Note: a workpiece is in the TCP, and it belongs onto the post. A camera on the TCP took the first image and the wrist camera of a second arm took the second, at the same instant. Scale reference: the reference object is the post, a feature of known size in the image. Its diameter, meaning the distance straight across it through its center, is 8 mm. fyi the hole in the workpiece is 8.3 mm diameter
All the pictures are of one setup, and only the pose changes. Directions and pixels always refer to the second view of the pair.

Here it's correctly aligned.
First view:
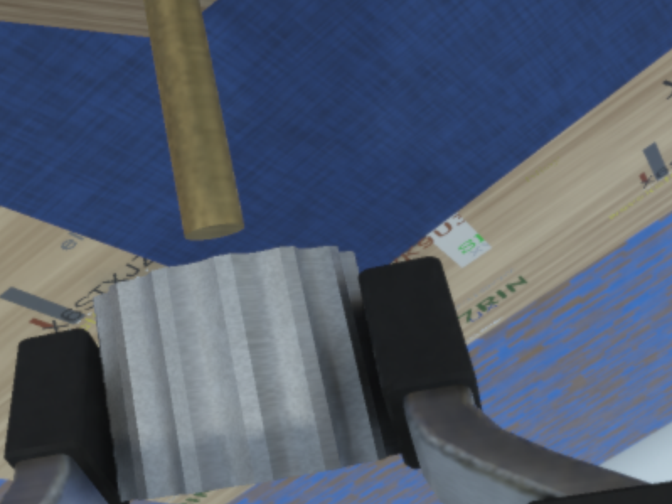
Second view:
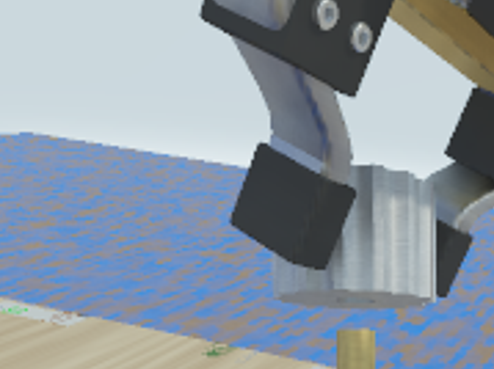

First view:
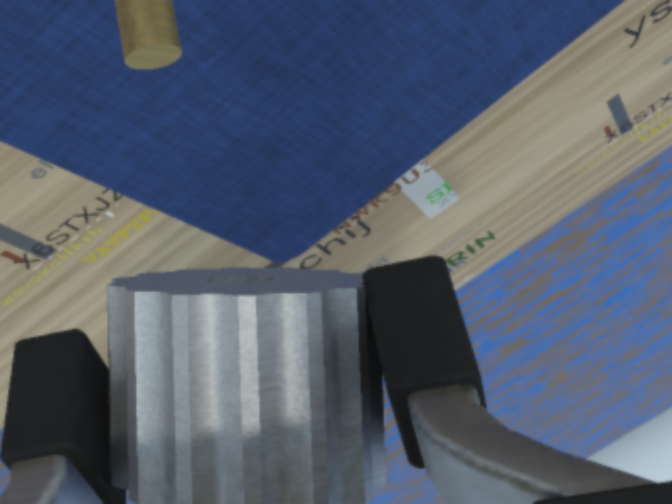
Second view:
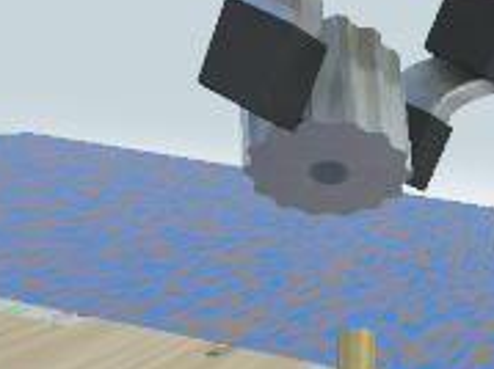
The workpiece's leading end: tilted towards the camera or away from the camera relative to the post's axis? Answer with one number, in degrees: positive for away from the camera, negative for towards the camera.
-17

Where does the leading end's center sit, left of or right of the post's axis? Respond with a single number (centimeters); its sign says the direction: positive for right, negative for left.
-0.52

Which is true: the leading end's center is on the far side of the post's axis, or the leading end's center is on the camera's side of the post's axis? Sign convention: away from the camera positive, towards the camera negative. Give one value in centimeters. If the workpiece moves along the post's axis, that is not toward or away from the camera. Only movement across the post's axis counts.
-0.33

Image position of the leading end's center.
(329, 173)
